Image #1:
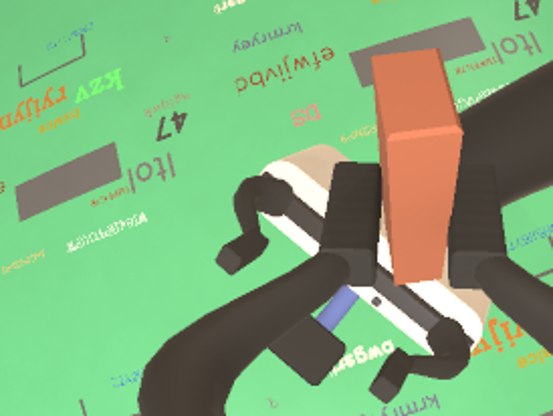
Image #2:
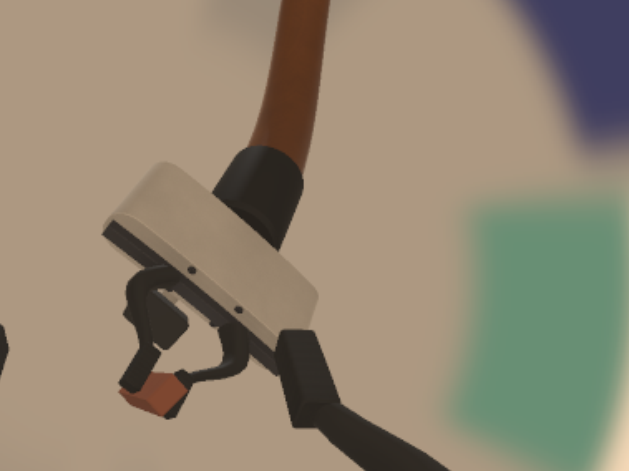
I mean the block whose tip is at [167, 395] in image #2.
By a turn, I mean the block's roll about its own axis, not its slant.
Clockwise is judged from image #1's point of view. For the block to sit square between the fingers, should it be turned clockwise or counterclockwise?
clockwise
